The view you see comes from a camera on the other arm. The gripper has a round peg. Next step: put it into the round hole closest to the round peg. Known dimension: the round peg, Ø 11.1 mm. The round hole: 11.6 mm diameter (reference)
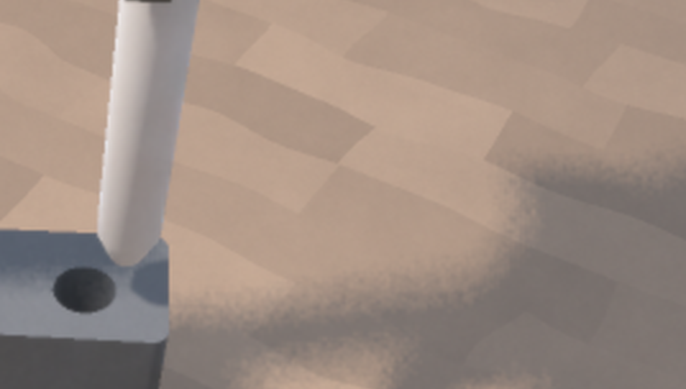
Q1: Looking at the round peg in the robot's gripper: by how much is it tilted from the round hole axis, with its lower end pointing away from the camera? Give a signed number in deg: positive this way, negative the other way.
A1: 6
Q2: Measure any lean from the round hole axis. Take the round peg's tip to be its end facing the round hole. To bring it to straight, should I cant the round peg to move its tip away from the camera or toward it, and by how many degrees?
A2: Tip toward the camera, 6°
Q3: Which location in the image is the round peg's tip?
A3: (126, 252)
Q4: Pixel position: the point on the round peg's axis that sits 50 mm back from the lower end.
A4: (154, 40)
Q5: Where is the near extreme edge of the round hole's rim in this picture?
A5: (81, 313)
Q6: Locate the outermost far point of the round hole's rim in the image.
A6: (87, 267)
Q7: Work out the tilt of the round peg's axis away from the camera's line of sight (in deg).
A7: 38°
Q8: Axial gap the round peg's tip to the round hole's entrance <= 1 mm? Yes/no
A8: No
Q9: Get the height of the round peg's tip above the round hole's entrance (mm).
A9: 10.1 mm
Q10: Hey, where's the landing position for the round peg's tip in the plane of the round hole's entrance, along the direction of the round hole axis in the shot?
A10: (121, 291)
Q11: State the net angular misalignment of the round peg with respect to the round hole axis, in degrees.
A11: 6°
